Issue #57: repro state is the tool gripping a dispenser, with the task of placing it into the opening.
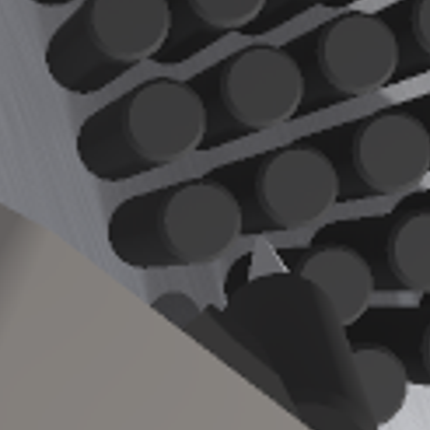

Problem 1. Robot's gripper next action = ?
Tilt the dispenser's tail end 12° to the right and 12° toward the top of the picture, pivoting on its tip. Move the dispenser 0.47 cm to the right and 1.14 cm toward the bottom of the picture. Then slide it straight in.
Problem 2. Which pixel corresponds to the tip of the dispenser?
(261, 242)
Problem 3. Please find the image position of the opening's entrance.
(174, 318)
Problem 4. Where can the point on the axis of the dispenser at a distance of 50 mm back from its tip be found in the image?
(278, 324)
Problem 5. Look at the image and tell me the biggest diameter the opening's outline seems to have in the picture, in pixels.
54 px
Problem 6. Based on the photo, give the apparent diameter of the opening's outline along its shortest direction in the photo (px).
52 px
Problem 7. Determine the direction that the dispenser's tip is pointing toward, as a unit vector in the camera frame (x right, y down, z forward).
[0.00, -0.16, 0.99]
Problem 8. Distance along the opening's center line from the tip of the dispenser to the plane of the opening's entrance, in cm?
Can't tell exactly when looking along the axis: about 7.60 to 11.10 cm. A look from the side would settle it.
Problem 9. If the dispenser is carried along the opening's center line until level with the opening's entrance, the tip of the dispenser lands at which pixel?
(148, 255)
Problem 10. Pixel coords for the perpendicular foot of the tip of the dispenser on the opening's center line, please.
(295, 325)
